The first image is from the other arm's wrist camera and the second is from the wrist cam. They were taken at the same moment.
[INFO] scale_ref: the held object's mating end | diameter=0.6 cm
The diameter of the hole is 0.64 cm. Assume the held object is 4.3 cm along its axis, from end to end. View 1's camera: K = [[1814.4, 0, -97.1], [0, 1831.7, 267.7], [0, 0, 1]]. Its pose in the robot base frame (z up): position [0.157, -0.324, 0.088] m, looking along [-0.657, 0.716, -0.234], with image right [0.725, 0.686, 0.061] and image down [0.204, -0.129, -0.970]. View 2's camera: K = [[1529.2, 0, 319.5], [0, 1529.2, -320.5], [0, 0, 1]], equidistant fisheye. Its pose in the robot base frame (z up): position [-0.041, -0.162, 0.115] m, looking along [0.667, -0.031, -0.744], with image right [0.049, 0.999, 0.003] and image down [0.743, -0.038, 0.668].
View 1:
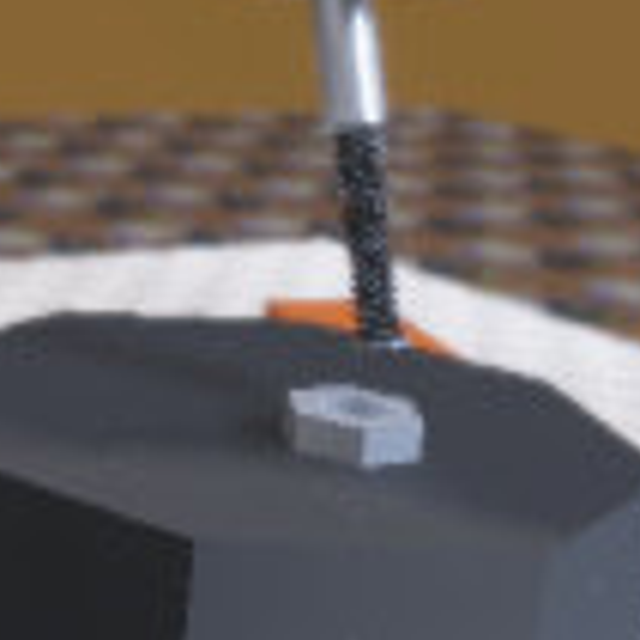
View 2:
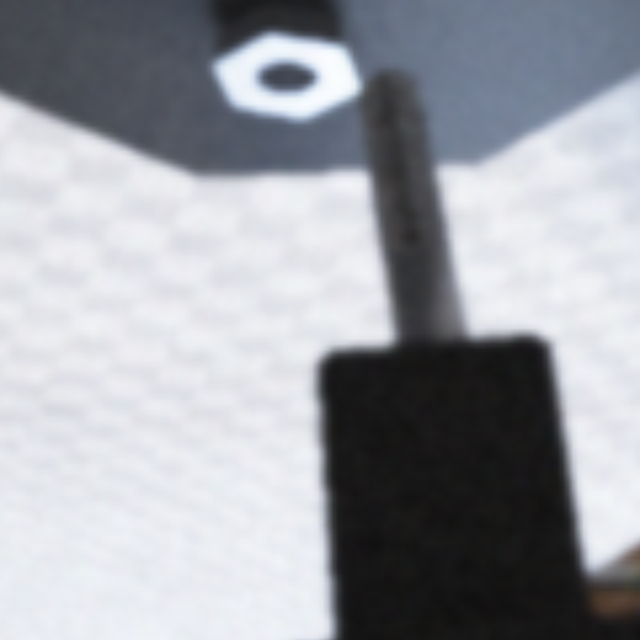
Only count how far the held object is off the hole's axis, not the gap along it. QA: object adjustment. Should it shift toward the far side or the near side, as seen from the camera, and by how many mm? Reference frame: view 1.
Near side, 9.4 mm

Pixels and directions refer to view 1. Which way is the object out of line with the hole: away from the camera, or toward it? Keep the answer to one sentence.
It is out of line away from the camera.

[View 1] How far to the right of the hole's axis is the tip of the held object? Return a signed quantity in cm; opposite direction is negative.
+0.18

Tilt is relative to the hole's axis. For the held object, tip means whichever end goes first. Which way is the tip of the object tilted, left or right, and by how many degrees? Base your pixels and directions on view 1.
Right, 13 degrees

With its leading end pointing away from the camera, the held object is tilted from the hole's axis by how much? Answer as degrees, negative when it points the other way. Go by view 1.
-13

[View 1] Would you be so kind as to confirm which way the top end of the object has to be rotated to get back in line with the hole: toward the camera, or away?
Toward

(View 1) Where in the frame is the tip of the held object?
(380, 346)

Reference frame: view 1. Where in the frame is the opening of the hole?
(354, 406)

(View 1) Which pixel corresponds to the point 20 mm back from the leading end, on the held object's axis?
(357, 147)

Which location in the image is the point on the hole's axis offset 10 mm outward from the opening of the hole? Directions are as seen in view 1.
(366, 305)

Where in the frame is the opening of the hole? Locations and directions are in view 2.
(287, 78)

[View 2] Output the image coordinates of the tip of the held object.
(388, 93)

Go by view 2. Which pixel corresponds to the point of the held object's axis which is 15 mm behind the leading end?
(408, 208)

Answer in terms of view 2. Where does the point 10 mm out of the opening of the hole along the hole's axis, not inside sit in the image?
(286, 172)

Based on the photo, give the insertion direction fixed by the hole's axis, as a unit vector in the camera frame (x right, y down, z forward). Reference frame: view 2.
[0.00, -0.67, 0.74]

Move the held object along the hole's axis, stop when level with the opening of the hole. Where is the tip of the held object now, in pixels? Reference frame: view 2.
(386, 58)

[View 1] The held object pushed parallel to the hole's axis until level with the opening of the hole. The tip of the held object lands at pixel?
(376, 382)

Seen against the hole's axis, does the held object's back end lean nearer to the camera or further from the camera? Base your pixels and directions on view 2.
nearer

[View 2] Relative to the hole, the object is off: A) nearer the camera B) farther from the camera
A

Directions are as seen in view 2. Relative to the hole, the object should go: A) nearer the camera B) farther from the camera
B
